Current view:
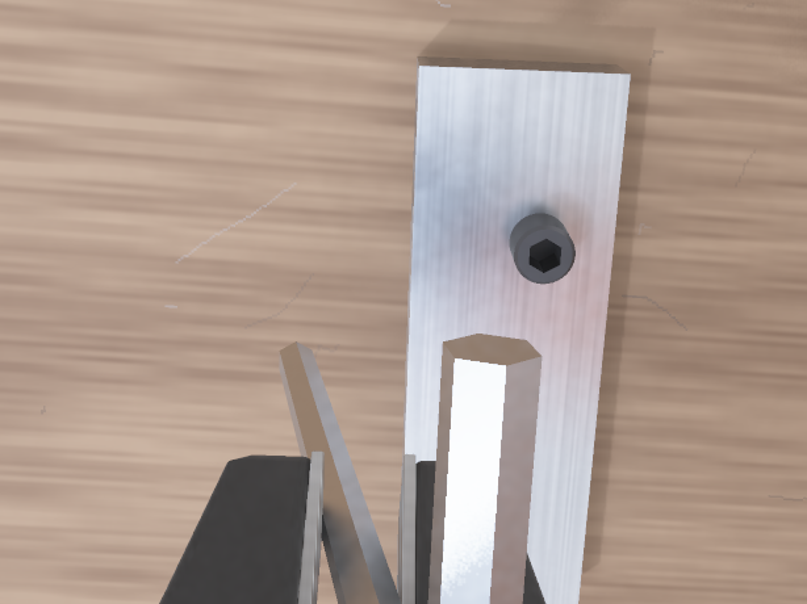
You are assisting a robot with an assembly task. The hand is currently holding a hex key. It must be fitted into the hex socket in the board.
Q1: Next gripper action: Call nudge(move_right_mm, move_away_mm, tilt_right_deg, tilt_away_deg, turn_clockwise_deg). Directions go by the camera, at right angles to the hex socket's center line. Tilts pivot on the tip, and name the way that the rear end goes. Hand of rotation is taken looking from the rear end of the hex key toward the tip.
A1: nudge(28.3, -1.9, -11, 3, -1)
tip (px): (295, 358)
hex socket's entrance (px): (545, 255)
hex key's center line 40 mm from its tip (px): (353, 553)
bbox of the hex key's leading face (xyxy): [278, 341, 311, 375]
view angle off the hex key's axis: 19.9 degrees
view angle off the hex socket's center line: 19.7 degrees
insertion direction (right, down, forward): [-0.05, -0.31, 0.95]
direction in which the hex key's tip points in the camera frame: [-0.23, -0.24, 0.94]
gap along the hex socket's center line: 18.6 mm
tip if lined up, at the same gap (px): (570, 312)
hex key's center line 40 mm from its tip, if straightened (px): (246, 596)
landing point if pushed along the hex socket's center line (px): (308, 295)
